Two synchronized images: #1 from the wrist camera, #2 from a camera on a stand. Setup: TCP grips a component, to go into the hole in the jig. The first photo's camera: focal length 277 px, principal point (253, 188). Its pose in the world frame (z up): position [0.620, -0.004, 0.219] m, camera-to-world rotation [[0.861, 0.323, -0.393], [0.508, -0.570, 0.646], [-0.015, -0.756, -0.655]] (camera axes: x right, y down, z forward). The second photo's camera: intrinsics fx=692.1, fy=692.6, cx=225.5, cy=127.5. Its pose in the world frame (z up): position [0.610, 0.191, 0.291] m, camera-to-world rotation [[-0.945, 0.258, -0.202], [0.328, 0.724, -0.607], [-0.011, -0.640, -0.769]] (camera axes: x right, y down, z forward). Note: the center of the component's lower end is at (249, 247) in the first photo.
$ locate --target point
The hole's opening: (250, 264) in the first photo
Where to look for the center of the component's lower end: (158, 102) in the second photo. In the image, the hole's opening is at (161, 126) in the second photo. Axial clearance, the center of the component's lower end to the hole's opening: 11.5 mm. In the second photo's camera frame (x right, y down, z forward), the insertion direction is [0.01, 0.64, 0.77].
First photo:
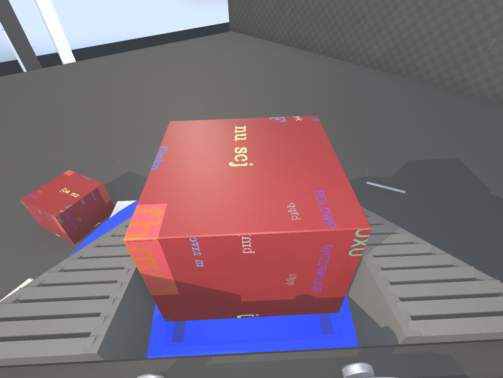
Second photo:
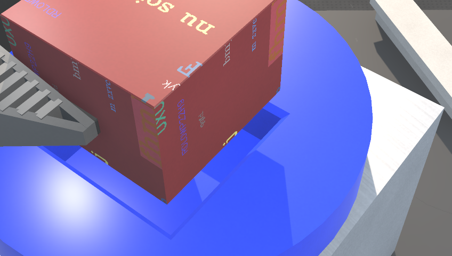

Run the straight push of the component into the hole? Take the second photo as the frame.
Yes. It's lined up and straight, so guide it straight in.
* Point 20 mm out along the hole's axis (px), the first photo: (249, 232)
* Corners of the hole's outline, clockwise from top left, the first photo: (191, 218), (305, 213), (335, 331), (170, 340)
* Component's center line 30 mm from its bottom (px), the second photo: (149, 28)
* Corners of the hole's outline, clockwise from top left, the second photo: (37, 139), (154, 43), (281, 114), (170, 231)
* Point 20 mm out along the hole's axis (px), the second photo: (155, 83)
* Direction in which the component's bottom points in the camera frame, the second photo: [0.01, 0.64, 0.77]
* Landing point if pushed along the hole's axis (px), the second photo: (161, 127)
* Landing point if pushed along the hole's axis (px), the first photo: (250, 264)
